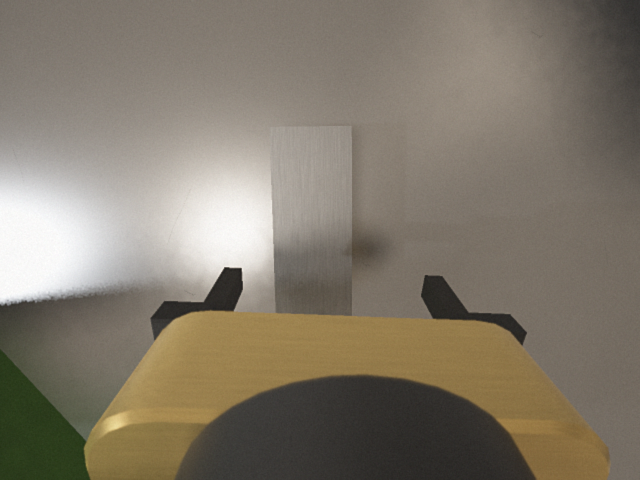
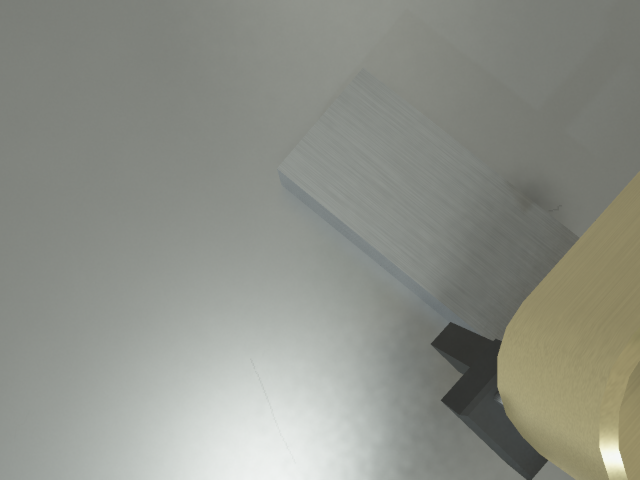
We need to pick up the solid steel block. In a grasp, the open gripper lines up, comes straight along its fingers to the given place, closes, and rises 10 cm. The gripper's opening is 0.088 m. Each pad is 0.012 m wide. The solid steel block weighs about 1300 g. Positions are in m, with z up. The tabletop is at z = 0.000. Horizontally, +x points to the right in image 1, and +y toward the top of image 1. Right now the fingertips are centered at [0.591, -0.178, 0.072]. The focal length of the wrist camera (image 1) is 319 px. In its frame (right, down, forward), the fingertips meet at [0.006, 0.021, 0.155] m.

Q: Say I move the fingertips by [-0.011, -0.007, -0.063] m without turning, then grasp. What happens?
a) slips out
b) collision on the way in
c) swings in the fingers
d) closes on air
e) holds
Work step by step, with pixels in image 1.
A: Open fingertips: [247, 265] and [375, 270]
Their height above the table: 0.009 m
Way in: clear.
The fingers overlap it by 0.021 m from their tips.
Width at the pads: 0.048 m
Once gripped, the pads press on it head-on.
Weight: about 1300 g
Center of mass: [312, 225]
That's more twist than the pads can resist.
Answer: c
